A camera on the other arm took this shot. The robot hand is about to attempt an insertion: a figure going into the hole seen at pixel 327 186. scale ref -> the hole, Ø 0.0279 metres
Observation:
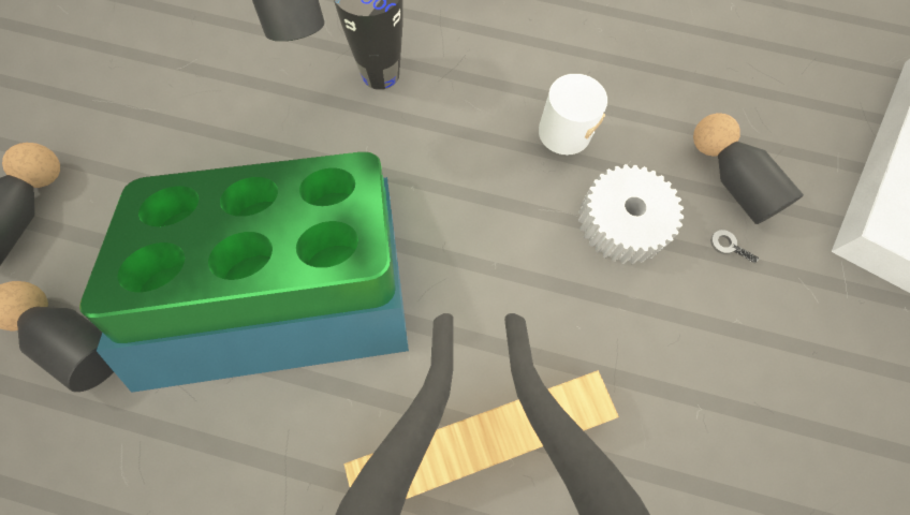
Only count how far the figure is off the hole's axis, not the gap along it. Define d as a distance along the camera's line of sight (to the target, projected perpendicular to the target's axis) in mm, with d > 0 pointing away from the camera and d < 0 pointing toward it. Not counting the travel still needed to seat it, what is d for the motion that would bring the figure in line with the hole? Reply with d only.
-32
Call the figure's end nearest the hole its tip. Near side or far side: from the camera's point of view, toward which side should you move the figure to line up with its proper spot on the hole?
Near side
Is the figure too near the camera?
No
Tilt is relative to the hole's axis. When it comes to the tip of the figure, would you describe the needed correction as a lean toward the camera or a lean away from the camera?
Away
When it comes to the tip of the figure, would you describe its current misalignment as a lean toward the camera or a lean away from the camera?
Toward
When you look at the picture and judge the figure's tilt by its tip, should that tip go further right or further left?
The tip should go further left.
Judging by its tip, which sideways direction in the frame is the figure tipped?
Right
